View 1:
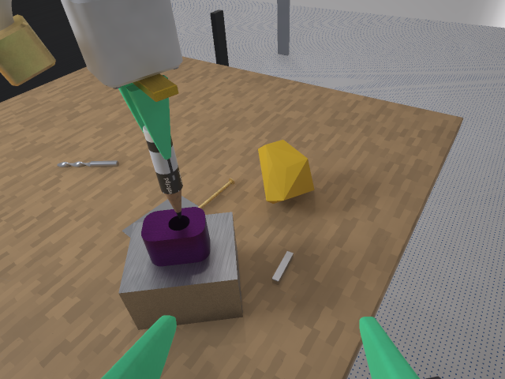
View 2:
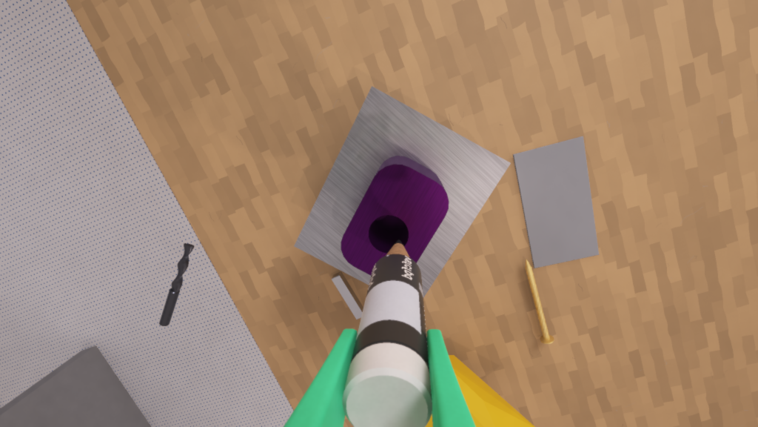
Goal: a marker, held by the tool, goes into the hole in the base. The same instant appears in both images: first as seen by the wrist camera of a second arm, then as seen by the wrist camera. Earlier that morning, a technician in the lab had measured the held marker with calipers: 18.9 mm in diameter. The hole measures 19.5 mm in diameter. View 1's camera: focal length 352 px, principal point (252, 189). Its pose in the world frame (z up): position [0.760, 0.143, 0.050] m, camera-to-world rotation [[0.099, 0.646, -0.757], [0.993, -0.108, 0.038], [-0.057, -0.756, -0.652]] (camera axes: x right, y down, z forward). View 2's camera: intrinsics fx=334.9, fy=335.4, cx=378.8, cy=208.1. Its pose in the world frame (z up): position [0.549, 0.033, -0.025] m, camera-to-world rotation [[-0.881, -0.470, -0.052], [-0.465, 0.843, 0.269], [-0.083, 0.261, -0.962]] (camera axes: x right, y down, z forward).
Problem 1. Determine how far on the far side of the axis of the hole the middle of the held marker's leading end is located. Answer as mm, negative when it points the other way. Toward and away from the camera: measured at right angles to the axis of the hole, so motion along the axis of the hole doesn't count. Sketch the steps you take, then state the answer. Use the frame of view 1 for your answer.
View 1: leading end at (180, 217), hole at (179, 222)
View 2: leading end at (398, 241), hole at (388, 234)
Let g be the gap along the axis, d the offset away from view 1's camera, and s the offset to the right in view 1
s ≈ 2.2 mm
In view 1 it looks 4.1 mm out along the axis: 0.72 g + 0.69 d = 4.1
In view 2 it looks 5.6 mm across the axis (right is positive): 1.0 d - 0.1 s = 5.6
Solving: g = 0.1 mm, d = 5.8 mm
Final answer: 5.8
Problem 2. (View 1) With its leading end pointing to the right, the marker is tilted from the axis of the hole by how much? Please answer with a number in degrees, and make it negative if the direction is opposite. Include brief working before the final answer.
Leading end at (180, 217)
50 mm back along its center line: (168, 175)
If it were straight, that would be at (168, 175)
The difference has a component of 0.0 px to the right
At about 1.24 px/mm, that's 0.0 / 1.24 = 0.0 mm
Its tail end leans asin(0.0 / 50) = 0° that way
Final answer: 0
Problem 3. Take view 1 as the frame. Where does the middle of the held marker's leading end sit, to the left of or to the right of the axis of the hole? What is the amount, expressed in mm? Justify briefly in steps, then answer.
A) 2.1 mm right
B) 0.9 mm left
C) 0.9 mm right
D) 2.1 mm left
Leading end at (180, 217), hole at (179, 222)
Gap along the axis ≈ 0.2 mm
Pushed straight in, it lands at (180, 217)
Its miss has a component of 2.4 px to the right
Scale that way ≈ 1.12 px/mm
Offset = 2.4 / 1.12 = 2.1 mm
Final answer: A
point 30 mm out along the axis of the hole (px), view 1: (172, 198)
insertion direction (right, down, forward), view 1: [0.06, 0.76, 0.65]
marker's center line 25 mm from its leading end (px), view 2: (397, 263)
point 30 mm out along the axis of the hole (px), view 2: (384, 259)
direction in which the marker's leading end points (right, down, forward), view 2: [0.08, -0.26, 0.96]
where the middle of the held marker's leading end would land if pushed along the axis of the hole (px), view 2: (398, 241)
